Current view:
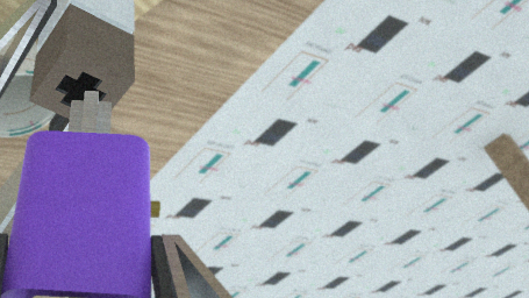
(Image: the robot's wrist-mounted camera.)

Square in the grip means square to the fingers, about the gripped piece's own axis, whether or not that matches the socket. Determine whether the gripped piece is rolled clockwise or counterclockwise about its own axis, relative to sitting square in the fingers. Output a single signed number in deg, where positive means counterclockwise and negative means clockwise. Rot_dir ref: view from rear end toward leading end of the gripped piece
0
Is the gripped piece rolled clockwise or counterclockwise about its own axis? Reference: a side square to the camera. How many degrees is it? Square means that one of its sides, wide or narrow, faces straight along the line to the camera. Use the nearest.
Counterclockwise, 2°
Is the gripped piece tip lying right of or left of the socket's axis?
Right
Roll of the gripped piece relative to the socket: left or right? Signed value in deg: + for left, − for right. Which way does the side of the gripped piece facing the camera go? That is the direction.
29
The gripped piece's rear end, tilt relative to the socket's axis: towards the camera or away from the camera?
Towards
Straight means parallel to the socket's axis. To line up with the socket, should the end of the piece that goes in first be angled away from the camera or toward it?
toward
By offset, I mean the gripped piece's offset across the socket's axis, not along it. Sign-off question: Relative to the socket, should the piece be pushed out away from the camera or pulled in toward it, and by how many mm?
Out away from the camera, 3.8 mm
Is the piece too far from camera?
No
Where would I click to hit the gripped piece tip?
[91, 106]
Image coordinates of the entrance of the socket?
[80, 91]
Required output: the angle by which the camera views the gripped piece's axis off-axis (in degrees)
39°
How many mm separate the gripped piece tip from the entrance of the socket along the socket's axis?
8.1 mm
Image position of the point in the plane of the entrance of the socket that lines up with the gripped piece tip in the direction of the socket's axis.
[93, 76]
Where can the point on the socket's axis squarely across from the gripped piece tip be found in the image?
[78, 120]
